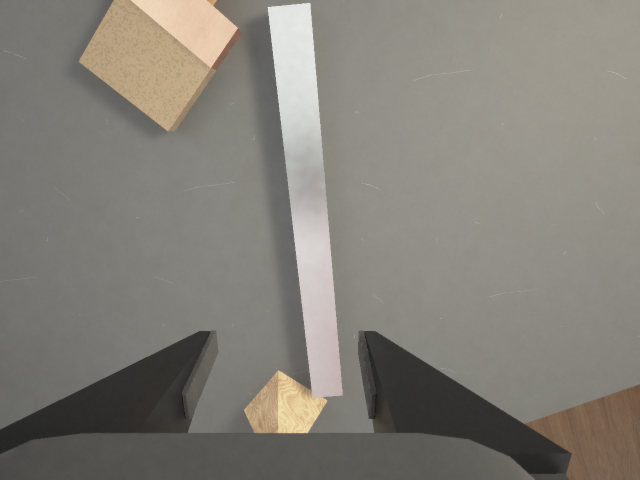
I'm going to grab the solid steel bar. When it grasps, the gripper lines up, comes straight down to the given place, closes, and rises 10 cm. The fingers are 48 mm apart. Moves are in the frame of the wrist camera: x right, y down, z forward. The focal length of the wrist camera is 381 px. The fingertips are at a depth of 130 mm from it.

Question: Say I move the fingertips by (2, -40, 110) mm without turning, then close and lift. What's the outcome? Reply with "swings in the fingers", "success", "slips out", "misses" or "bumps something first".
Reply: misses

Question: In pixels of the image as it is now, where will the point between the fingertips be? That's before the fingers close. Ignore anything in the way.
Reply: (305, 231)

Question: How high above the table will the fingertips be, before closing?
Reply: 19 mm

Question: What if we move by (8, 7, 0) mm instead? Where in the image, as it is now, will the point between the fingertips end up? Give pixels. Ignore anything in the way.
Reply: (312, 360)

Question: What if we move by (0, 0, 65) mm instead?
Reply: (298, 307)
